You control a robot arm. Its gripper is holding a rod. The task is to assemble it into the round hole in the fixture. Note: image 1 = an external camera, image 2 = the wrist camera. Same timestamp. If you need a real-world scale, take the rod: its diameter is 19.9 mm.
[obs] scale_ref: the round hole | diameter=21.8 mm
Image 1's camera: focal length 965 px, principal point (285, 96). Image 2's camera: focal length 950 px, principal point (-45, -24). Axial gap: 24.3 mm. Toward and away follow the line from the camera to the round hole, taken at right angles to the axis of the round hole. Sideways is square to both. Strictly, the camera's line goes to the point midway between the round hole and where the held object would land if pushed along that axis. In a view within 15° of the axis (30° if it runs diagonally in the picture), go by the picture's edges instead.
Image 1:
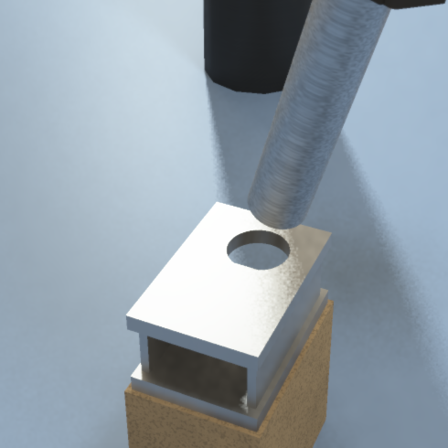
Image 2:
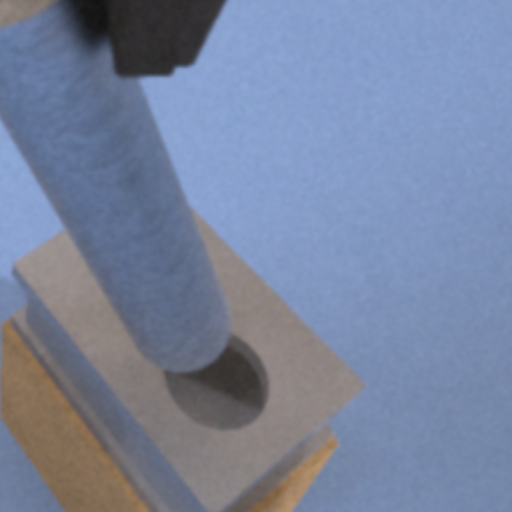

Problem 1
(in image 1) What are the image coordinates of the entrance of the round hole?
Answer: (258, 249)
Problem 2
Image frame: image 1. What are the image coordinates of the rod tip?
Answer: (276, 207)
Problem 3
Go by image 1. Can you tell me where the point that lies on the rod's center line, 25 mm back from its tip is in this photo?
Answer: (294, 157)
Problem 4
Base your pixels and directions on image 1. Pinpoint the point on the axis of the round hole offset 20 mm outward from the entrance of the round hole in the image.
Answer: (258, 201)
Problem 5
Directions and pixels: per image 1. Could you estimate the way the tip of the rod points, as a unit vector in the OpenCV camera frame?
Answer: [-0.23, 0.68, 0.69]
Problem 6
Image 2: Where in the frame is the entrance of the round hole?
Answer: (216, 377)
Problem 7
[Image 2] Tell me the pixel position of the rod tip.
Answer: (181, 324)
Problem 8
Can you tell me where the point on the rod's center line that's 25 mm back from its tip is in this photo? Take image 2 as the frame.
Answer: (153, 267)
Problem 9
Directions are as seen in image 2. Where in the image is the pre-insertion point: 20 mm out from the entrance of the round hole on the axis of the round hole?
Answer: (233, 335)
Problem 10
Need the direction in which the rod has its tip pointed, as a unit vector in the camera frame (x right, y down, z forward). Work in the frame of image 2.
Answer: [0.36, 0.65, 0.67]
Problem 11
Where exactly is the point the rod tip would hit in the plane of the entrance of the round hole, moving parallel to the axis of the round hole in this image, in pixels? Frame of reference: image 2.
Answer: (165, 376)
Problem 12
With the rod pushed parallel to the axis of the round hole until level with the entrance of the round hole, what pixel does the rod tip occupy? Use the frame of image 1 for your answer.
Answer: (274, 267)
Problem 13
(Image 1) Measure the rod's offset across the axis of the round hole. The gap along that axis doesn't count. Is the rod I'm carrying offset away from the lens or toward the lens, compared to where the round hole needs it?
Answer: It's offset toward the lens.
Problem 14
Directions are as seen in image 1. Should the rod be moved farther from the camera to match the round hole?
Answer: Yes
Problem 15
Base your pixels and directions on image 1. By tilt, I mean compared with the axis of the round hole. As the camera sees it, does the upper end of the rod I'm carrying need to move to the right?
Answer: No
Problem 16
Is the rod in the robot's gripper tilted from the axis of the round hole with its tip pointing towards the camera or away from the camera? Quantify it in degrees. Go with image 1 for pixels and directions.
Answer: 16° away
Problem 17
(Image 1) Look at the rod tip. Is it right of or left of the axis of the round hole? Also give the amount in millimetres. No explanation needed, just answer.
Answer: 6 mm right
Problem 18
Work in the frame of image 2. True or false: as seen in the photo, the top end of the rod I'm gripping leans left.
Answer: True
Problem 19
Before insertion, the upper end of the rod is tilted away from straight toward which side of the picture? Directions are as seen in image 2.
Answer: Left
